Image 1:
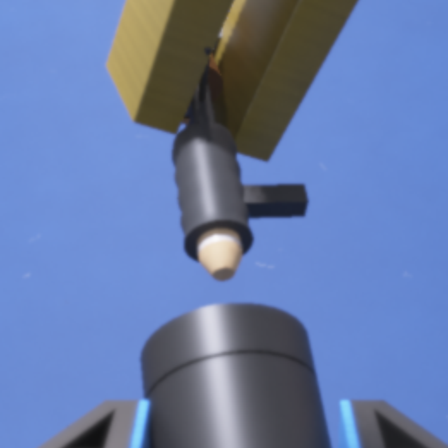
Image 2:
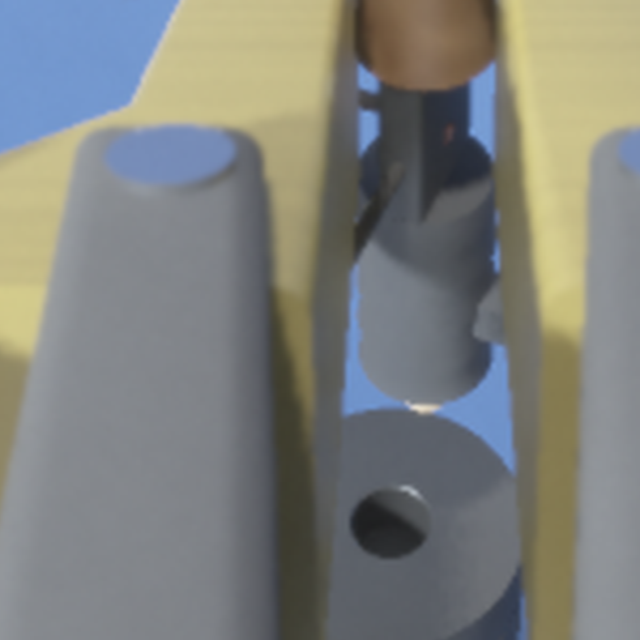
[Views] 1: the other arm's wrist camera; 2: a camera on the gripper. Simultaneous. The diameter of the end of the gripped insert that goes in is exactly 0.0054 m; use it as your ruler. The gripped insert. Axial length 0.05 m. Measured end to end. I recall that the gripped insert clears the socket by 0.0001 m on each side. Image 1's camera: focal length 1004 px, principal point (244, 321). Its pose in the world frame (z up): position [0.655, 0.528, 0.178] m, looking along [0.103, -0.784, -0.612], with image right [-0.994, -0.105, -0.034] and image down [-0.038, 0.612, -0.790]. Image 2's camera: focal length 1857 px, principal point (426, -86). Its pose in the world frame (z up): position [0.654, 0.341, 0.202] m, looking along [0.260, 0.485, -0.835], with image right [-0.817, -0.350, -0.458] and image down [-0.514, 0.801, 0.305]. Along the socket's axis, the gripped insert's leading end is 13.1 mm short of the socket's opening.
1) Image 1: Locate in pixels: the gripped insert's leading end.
(223, 274)

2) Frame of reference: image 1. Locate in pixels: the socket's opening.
(225, 353)

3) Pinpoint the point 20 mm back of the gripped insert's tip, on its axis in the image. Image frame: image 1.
(204, 156)

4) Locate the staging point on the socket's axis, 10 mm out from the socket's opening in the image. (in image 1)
(214, 282)

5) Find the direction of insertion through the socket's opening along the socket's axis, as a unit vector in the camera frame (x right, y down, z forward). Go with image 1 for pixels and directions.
[0.14, 0.82, -0.56]

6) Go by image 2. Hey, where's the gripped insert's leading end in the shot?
(426, 394)

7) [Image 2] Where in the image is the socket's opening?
(391, 521)

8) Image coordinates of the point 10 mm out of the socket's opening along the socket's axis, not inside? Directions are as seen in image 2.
(389, 440)

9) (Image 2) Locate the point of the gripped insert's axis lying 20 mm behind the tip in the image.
(425, 197)

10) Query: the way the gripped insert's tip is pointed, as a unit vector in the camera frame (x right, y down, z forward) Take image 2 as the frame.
[0.00, 0.77, 0.64]

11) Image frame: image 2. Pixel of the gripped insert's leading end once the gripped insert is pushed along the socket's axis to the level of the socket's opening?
(426, 502)

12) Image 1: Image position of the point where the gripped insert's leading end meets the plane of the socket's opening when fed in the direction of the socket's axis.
(237, 363)

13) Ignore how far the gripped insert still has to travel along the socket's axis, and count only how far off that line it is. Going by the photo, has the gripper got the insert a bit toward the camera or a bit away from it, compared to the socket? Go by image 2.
A bit away from the camera, 1.5 mm.

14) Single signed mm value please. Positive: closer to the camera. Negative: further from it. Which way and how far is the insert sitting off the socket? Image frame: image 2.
-1.5
